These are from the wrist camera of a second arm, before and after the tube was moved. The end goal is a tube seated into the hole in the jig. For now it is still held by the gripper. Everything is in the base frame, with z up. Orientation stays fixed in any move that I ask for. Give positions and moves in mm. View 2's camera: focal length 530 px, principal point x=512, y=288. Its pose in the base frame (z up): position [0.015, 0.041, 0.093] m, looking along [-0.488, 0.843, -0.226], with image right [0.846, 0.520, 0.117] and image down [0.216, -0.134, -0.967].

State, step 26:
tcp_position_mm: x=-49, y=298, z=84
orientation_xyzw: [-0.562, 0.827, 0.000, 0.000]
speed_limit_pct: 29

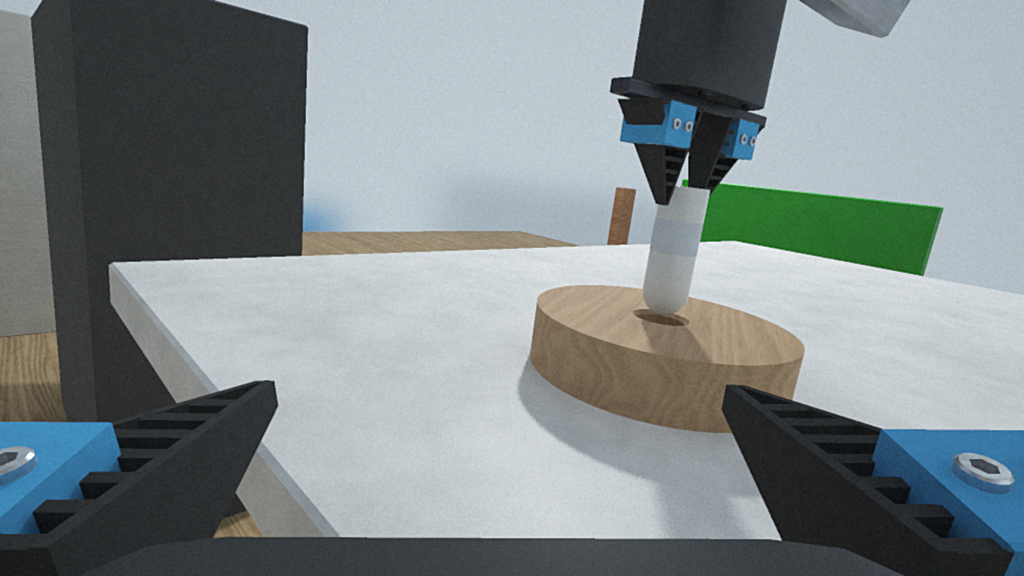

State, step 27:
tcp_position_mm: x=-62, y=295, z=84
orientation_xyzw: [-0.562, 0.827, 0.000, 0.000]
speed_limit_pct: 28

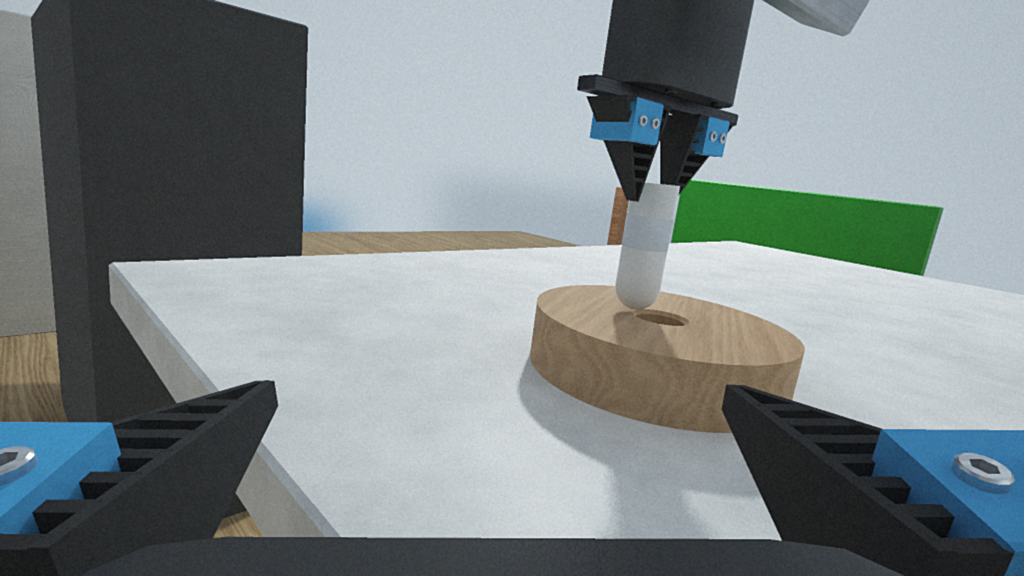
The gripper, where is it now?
x=-62, y=295, z=84
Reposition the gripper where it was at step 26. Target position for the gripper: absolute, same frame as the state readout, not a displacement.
x=-49, y=298, z=84
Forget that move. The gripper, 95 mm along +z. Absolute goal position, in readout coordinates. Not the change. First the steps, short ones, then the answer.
Now at x=-62, y=295, z=84
Move by x=0, y=0, z=95
x: -62 + 0 = -62
y: 295 + 0 = 295
z: 84 + 95 = 179
Final answer: x=-62, y=295, z=179
